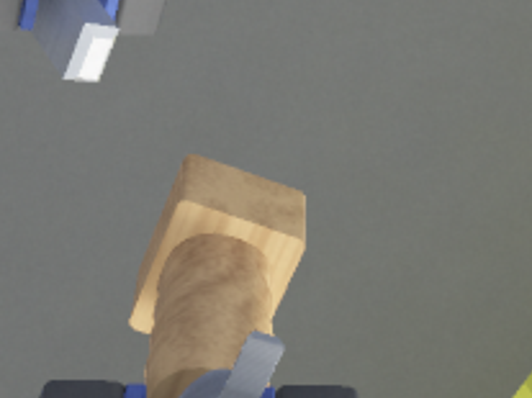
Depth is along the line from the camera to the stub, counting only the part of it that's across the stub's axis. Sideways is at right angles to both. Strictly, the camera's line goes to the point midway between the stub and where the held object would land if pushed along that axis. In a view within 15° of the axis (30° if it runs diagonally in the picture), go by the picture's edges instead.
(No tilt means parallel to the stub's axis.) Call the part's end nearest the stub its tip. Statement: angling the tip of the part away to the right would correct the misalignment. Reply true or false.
false

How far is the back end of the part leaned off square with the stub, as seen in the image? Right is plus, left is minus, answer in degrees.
-20°

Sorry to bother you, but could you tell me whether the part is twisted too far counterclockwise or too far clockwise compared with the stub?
Counterclockwise

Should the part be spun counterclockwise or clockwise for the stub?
Clockwise

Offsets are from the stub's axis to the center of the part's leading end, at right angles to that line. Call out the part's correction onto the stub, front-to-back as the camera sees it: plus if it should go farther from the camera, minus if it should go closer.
-3.4 mm

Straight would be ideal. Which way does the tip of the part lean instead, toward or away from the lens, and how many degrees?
Away from the lens, 25°

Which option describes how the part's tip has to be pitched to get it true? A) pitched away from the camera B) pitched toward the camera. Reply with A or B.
B
